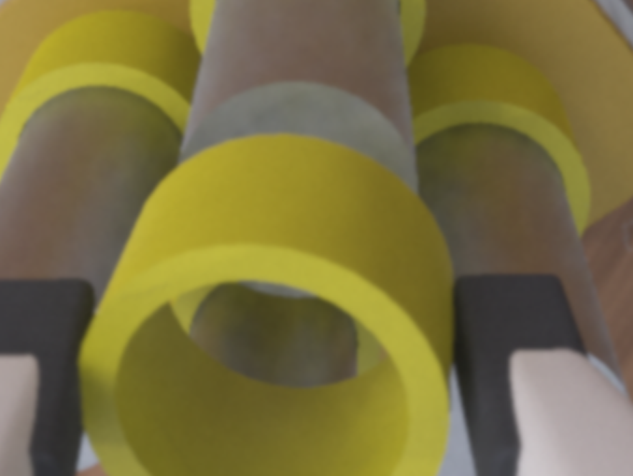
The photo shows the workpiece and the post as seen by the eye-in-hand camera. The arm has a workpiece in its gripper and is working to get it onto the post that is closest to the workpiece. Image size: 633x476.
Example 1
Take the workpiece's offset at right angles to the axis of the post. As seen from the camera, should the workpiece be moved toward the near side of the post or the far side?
near
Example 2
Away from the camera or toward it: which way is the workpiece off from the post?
away
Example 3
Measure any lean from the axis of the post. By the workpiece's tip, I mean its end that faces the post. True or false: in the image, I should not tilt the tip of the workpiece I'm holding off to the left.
False
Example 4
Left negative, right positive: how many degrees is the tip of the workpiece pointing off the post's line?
5°
